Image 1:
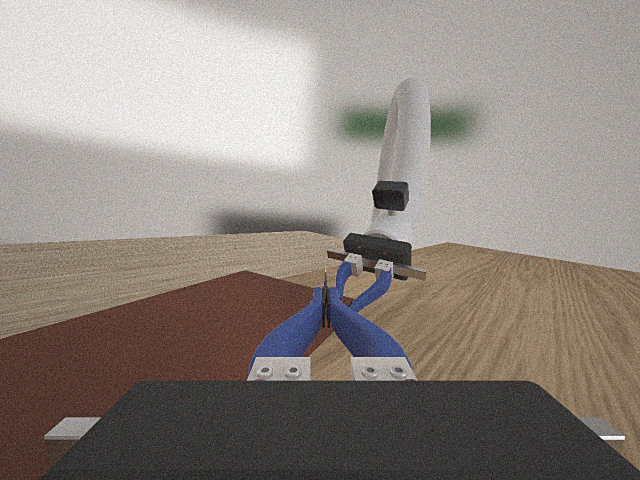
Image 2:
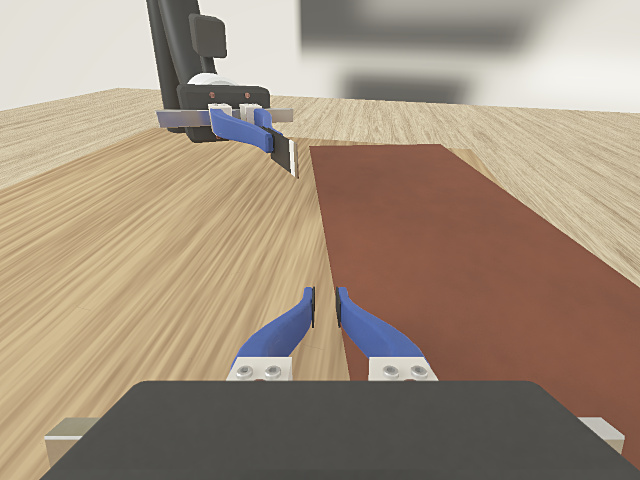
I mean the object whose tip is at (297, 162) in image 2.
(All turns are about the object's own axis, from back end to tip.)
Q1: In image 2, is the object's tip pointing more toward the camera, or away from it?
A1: Toward
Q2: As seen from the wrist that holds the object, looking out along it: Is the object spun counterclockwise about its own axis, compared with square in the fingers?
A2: No
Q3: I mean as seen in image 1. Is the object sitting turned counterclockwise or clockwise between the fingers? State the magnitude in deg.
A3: Clockwise, 4.5°
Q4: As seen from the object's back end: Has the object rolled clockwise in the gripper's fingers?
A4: Yes
